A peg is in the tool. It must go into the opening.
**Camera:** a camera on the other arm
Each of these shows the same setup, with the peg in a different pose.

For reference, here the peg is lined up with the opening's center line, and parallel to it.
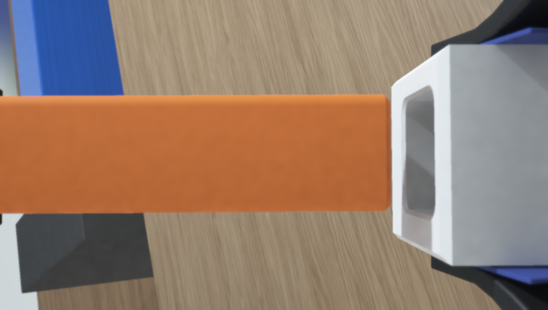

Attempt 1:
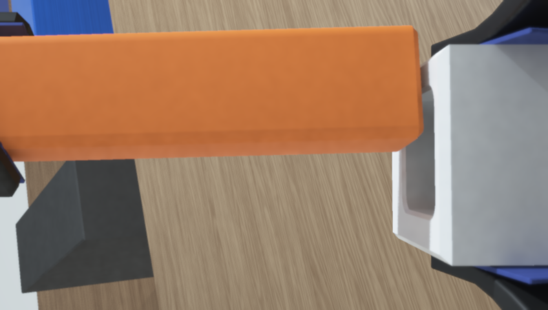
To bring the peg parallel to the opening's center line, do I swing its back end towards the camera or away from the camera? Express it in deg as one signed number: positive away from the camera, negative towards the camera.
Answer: -1
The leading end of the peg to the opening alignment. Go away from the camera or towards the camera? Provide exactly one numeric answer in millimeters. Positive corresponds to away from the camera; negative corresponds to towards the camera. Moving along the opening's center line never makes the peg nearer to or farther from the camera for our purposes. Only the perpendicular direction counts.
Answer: -2
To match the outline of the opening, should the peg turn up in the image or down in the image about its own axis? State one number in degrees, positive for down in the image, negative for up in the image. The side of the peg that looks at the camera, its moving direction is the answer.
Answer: 6
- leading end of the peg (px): (408, 92)

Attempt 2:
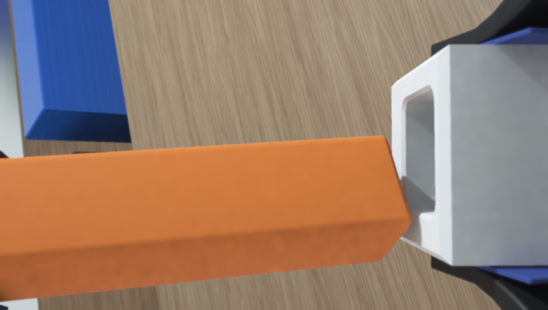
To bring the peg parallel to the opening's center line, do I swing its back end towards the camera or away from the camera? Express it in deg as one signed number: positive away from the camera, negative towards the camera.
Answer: 11
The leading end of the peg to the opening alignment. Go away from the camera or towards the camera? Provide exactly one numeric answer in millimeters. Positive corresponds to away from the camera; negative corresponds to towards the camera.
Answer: -11
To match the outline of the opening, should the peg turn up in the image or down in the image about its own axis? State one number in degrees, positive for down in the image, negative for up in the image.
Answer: 29
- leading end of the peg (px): (385, 199)
